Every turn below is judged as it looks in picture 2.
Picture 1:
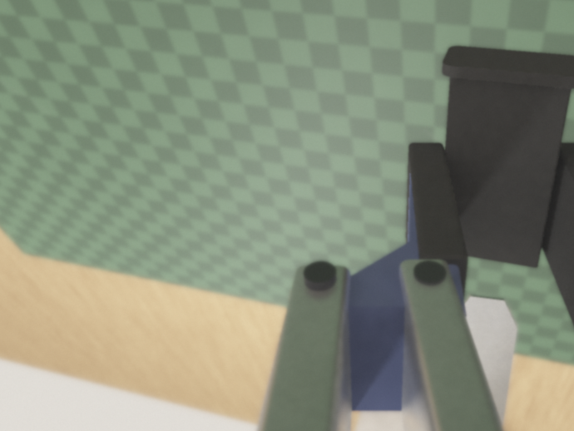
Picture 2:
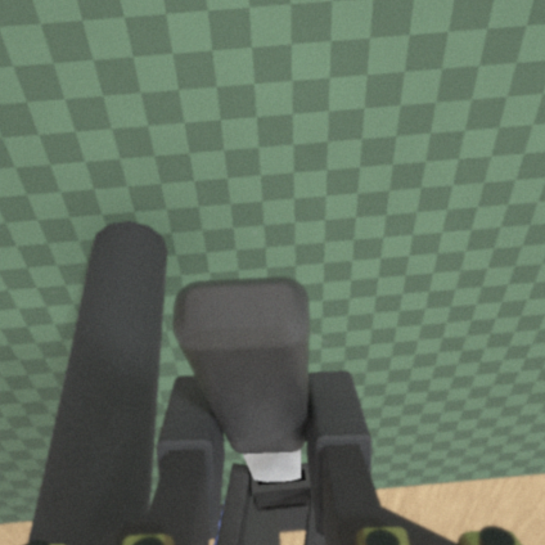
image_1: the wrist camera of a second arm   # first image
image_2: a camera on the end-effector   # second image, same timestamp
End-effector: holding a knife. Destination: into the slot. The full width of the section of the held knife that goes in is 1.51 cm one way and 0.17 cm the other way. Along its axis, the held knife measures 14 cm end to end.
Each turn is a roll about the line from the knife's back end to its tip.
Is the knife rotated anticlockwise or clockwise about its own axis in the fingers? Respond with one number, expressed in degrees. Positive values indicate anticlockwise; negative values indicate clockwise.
0
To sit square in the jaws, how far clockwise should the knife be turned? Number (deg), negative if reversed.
0
